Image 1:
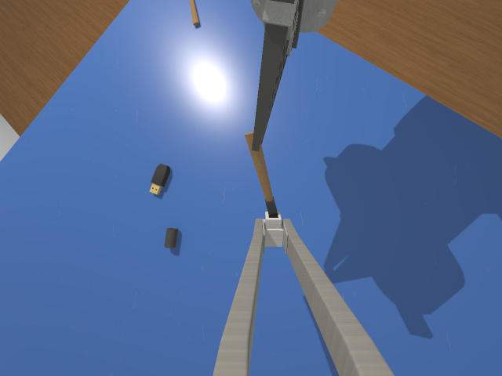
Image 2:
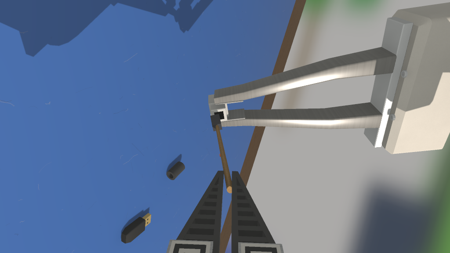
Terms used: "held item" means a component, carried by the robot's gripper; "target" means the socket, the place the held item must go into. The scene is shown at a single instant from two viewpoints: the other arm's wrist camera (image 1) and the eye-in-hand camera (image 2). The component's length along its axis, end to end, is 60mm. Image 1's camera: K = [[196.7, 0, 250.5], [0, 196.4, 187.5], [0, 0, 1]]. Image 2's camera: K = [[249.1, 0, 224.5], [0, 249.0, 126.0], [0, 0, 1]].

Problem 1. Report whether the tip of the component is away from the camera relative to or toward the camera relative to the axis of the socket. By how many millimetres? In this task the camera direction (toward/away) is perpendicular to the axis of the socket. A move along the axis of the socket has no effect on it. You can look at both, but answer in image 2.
away, 0.5 mm
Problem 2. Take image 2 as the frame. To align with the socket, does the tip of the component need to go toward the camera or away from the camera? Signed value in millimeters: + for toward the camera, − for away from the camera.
+0.5
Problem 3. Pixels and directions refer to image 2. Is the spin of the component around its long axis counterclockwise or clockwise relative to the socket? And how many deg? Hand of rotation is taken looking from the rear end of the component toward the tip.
counterclockwise, 1°
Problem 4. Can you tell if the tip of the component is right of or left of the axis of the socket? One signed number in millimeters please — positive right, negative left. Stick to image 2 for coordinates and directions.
-3.1
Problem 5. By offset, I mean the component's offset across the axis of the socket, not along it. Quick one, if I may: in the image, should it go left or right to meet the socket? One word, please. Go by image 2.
right
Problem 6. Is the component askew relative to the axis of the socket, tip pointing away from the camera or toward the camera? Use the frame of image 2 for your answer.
toward
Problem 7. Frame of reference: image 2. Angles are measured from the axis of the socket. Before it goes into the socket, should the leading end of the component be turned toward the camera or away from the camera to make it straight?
away
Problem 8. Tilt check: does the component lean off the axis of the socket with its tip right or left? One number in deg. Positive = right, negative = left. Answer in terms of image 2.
-6
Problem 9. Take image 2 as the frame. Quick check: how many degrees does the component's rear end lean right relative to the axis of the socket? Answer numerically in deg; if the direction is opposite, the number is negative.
+6
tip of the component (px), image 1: (272, 211)
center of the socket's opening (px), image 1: (273, 215)
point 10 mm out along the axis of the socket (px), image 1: (273, 203)
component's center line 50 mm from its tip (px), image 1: (255, 148)
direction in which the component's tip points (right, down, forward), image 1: [0.27, 0.85, 0.46]
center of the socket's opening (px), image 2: (219, 115)
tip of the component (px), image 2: (215, 117)
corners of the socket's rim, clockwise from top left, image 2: (214, 112), (223, 111), (224, 118), (215, 120)
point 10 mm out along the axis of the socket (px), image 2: (219, 122)
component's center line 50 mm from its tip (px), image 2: (227, 174)
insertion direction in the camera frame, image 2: [-0.06, -0.54, 0.84]
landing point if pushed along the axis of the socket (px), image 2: (215, 116)
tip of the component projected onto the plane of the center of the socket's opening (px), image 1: (272, 212)
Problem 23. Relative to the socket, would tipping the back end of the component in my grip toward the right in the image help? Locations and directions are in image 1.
Yes
